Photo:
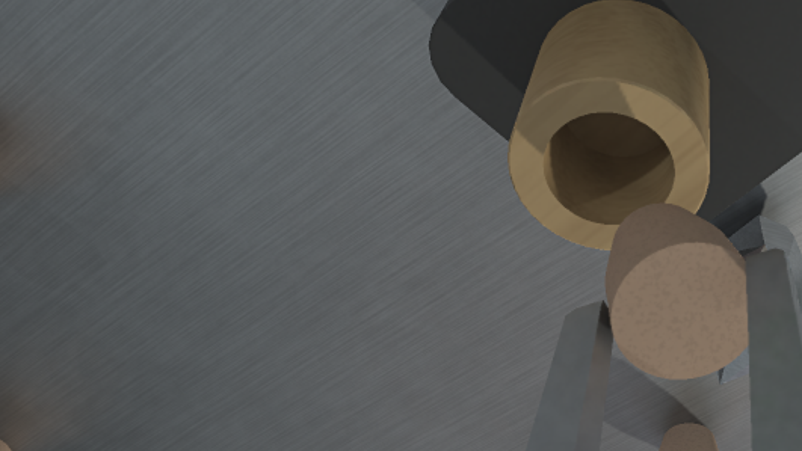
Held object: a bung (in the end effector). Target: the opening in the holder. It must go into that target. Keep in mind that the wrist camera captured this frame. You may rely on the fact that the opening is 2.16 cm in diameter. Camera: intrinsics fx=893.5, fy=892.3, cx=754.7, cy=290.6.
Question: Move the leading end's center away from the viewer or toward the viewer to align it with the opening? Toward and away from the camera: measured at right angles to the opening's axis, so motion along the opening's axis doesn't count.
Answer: Toward
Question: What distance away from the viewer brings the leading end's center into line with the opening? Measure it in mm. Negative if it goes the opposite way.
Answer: -7.1
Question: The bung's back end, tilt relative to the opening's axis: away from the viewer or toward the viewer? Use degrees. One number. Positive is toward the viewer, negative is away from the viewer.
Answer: 13.4
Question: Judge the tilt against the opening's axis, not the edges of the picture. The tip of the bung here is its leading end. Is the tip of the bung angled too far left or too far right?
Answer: Too far left
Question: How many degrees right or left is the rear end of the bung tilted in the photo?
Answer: 11.0° right.
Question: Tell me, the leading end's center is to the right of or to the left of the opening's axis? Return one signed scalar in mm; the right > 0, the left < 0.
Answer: 9.4
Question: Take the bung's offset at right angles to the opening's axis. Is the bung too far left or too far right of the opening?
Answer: right
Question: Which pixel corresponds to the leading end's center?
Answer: [659, 247]
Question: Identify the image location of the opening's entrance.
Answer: [609, 171]
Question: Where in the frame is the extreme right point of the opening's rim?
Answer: [674, 179]
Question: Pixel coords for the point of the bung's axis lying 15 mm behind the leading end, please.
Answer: [677, 288]
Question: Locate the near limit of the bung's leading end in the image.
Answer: [662, 203]
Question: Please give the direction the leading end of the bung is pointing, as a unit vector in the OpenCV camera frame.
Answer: [-0.27, -0.44, 0.85]
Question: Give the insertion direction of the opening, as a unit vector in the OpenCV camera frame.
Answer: [-0.04, -0.63, 0.78]
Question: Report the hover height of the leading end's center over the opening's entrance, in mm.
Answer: 9.9
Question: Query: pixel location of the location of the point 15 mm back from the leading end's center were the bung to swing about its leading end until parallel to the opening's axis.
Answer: [655, 306]
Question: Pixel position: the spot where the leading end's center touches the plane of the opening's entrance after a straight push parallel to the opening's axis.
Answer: [661, 213]
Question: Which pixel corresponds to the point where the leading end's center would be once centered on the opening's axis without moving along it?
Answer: [604, 204]
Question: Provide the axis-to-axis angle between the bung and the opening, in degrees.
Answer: 17.2
